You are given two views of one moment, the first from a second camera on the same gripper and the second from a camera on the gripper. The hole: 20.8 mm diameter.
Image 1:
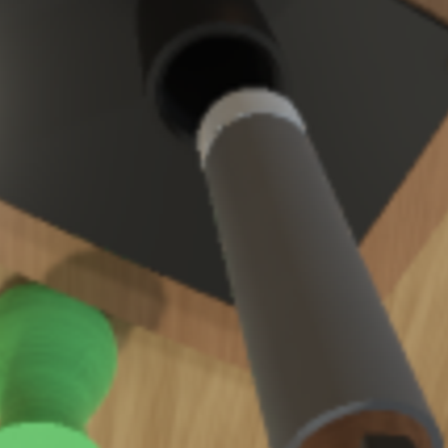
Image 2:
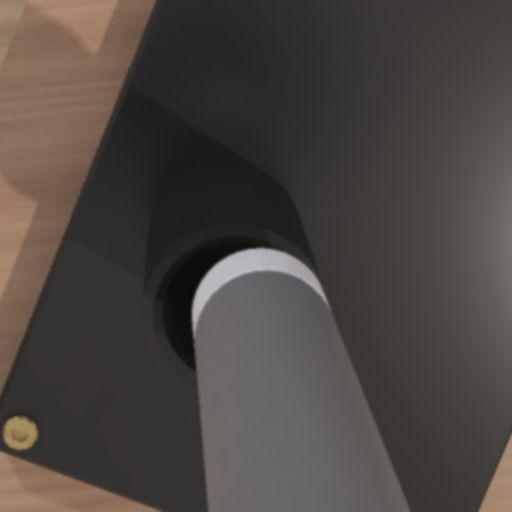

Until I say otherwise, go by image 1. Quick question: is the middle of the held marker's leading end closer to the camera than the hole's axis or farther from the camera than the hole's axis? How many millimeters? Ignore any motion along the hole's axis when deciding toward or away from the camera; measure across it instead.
farther, 4.4 mm
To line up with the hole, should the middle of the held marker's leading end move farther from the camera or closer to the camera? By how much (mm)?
closer, 4.4 mm
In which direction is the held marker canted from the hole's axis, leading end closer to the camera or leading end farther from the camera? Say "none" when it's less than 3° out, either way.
none
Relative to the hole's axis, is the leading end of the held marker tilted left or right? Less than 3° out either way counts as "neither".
neither
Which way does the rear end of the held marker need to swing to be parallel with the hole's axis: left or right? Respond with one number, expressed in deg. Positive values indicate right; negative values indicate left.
0
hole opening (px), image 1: (219, 92)
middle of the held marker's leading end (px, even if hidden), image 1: (250, 135)
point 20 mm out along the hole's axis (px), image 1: (233, 137)
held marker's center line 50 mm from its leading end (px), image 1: (303, 293)
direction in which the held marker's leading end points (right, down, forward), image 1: [-0.14, -0.29, 0.95]
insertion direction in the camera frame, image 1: [-0.14, -0.28, 0.95]
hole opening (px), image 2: (235, 315)
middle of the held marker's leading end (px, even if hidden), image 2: (259, 312)
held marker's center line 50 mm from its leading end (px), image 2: (296, 471)
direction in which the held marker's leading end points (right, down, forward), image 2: [-0.03, -0.10, 0.99]
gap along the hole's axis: 12.0 mm
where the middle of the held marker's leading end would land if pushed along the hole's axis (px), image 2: (254, 285)
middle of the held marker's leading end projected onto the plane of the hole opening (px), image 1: (240, 108)
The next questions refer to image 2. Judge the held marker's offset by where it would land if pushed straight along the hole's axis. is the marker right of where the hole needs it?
yes
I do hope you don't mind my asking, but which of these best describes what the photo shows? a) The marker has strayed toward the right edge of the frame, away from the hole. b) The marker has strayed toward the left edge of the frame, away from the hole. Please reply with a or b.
a
